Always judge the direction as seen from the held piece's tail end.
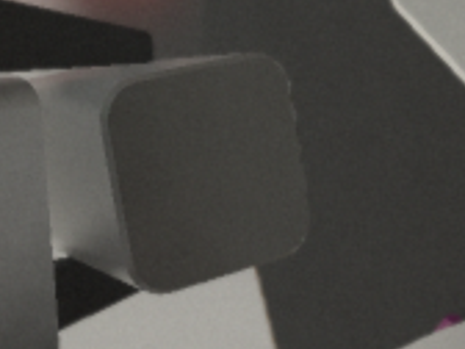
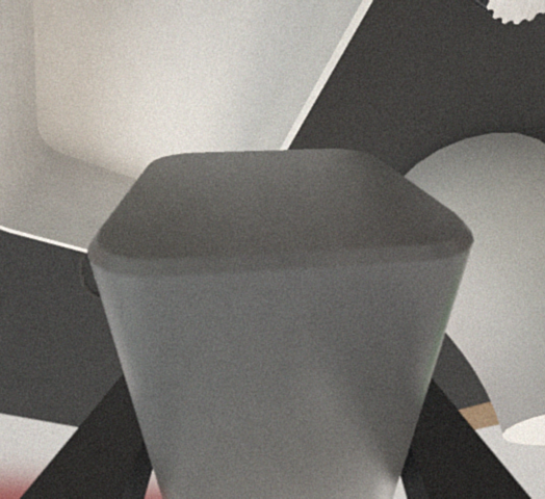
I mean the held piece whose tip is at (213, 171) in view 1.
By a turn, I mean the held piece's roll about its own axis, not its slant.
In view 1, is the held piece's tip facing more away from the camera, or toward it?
toward
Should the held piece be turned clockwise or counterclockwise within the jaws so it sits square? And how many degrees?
counterclockwise, 6°
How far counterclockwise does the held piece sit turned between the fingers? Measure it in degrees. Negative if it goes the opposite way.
-6
